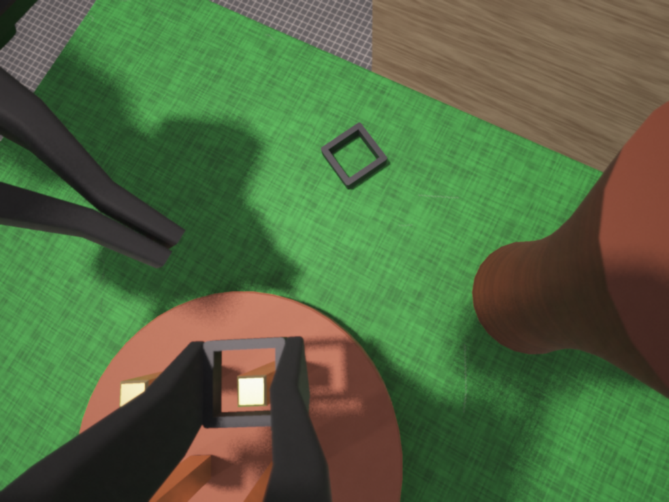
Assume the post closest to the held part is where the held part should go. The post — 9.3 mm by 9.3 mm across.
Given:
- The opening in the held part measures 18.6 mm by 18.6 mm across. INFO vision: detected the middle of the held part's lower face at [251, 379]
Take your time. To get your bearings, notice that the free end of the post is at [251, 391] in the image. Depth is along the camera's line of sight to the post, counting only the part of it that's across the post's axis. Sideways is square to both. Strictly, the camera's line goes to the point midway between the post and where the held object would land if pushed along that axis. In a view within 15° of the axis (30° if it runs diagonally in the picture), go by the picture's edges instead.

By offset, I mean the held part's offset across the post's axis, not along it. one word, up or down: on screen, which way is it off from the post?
up

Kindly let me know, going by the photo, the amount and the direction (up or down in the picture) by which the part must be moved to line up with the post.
Down, 3 mm

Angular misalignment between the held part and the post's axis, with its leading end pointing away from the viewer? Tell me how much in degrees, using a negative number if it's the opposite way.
0

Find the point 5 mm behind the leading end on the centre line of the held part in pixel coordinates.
[246, 381]

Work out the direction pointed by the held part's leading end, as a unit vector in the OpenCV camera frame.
[0.07, 0.17, 0.98]

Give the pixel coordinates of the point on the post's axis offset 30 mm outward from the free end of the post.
[213, 413]

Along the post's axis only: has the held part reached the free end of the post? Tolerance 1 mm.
Yes

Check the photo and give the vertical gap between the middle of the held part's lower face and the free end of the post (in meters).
0.000 m

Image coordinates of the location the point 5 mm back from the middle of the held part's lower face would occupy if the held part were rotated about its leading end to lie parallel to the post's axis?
[246, 381]

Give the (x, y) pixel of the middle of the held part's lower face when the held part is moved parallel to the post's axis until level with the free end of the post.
[251, 378]

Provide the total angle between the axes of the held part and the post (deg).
0°
